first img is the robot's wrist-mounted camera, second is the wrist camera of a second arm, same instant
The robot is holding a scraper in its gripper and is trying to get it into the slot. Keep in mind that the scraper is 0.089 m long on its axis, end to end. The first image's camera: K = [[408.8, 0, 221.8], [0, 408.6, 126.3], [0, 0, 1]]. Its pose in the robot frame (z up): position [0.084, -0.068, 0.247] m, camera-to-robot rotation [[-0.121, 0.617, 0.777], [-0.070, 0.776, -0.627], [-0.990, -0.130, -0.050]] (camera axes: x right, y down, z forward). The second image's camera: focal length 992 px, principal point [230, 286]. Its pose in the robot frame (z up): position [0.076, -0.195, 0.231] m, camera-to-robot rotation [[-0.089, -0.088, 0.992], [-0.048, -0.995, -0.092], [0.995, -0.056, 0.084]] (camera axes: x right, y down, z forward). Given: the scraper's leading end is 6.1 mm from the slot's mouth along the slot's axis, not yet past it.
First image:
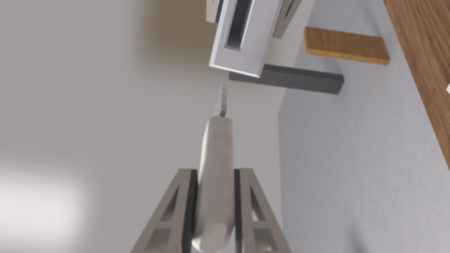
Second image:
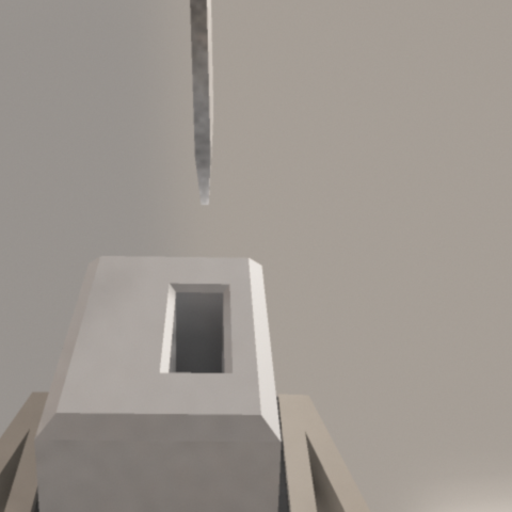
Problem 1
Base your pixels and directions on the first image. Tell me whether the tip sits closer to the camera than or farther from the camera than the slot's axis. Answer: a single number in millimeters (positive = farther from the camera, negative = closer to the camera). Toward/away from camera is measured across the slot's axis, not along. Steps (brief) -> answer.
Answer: The first image: tip at [219, 96], slot at [239, 23]
The second image: tip at [206, 187], slot at [198, 324]
Let g be the gap along the axis, d the offset away from the first image's camera, and s the offset to the right in the first image
s ≈ -4.3 mm
In the first image it looks 32.3 mm out along the axis: 0.31 g + 0.95 d + 0.04 s = 32.3
In the second image it looks 19.7 mm out along the axis: 0.9 g + 0.43 d - 0.04 s = 19.7
Solving: g = 6.4 mm, d = 32.1 mm
Final answer: 32.1
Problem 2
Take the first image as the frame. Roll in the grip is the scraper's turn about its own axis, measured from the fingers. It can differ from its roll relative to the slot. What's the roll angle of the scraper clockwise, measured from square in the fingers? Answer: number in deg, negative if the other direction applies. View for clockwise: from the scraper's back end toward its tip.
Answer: 15
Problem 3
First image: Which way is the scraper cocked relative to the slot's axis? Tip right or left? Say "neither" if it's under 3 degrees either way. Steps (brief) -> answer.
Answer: Tip at [219, 96]
50 mm back along its center line: [216, 156]
If it were straight, that would be at [209, 164]
The difference has a component of 6.1 px right
At about 2.9 px/mm, that's 6.1 / 2.9 = 2.1 mm
Its back end leans asin(2.1 / 50) = 2° that way, so its tip points left
Final answer: neither
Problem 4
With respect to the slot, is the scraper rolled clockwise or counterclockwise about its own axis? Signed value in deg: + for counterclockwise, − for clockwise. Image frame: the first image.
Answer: -1
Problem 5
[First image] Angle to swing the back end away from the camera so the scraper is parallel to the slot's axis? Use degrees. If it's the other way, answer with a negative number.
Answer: 4
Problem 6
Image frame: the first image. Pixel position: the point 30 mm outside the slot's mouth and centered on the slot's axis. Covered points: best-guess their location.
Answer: [236, 50]
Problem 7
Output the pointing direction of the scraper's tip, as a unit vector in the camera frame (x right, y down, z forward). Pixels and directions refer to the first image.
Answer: [0.01, -0.47, 0.88]
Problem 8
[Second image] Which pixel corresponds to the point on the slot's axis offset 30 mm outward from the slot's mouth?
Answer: [199, 64]
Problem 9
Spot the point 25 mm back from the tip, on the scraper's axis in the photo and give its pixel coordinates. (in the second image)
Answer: [201, 10]
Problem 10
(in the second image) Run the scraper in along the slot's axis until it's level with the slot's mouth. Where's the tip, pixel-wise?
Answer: [205, 227]
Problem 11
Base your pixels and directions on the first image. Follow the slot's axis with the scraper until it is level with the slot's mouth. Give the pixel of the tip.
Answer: [220, 90]
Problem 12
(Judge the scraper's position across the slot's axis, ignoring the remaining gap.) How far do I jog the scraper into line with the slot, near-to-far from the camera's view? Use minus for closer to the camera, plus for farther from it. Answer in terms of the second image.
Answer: -32.5 mm
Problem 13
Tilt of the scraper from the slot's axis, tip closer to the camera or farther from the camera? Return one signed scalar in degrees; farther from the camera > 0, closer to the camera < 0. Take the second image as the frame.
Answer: 4
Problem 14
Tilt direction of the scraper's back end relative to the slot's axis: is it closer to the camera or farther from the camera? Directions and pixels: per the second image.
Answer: closer
